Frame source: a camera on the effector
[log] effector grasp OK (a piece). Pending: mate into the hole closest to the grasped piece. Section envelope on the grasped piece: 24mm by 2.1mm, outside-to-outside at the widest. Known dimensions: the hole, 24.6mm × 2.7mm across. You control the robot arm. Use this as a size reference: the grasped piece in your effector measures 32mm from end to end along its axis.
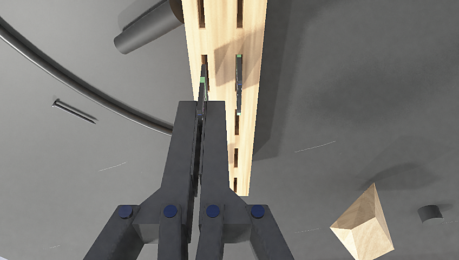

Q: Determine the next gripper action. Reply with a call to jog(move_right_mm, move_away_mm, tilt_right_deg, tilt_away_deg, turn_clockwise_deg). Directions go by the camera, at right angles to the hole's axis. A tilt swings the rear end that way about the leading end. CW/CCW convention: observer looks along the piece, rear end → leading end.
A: jog(0.0, 0.1, 0, 0, 0)
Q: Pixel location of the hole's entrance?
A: (205, 74)
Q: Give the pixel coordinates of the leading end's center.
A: (205, 82)
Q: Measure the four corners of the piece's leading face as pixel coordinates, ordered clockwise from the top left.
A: (201, 63), (205, 63), (208, 99), (204, 99)
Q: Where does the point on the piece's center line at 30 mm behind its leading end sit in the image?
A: (201, 125)
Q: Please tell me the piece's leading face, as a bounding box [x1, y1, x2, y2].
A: [201, 63, 208, 99]
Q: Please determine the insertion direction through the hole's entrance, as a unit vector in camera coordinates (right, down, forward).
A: [0.00, -0.76, 0.65]
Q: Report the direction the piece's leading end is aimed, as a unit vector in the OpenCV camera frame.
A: [0.00, -0.76, 0.65]
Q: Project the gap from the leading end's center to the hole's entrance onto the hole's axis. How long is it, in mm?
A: 7 mm
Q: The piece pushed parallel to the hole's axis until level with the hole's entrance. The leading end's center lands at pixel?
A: (205, 74)
